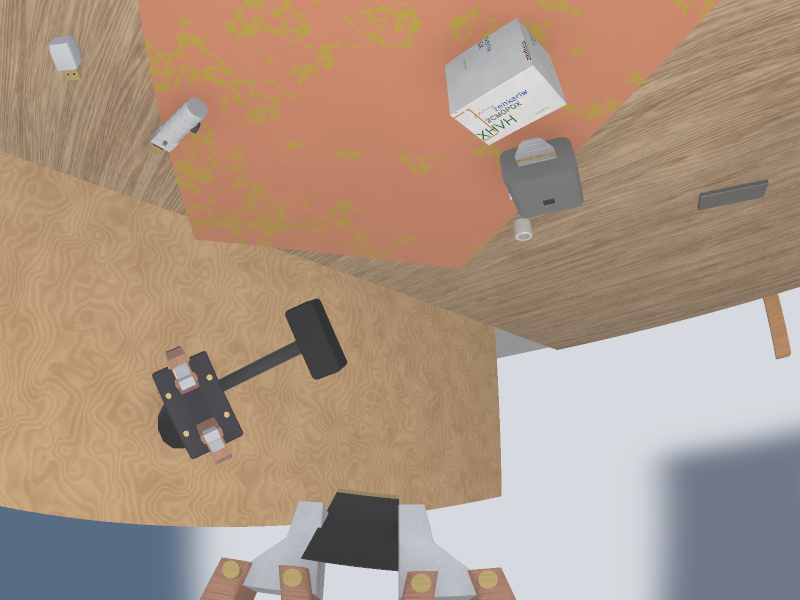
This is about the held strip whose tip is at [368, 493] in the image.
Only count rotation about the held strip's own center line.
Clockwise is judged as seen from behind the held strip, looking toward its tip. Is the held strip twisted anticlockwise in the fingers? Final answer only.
no
